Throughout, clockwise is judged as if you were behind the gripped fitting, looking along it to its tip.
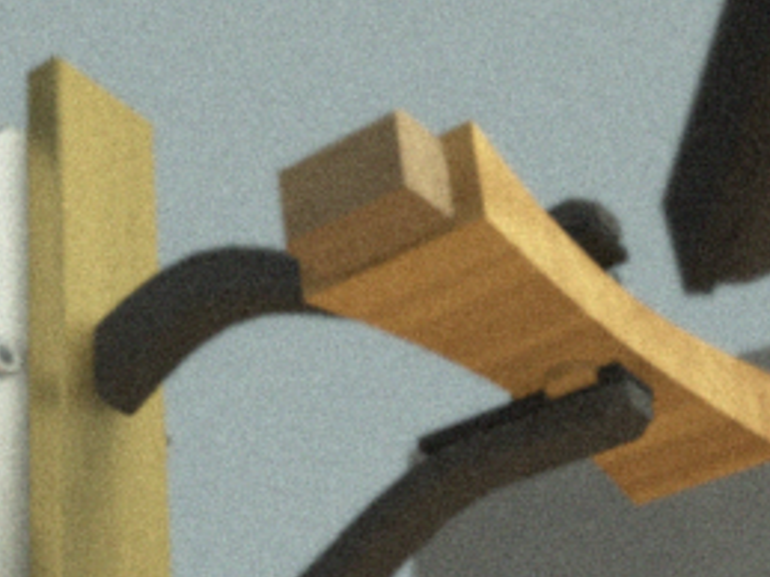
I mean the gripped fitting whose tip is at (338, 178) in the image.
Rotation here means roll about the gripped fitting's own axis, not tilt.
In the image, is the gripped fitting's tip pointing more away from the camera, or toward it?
toward
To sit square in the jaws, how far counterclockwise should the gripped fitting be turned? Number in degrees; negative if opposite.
0.0
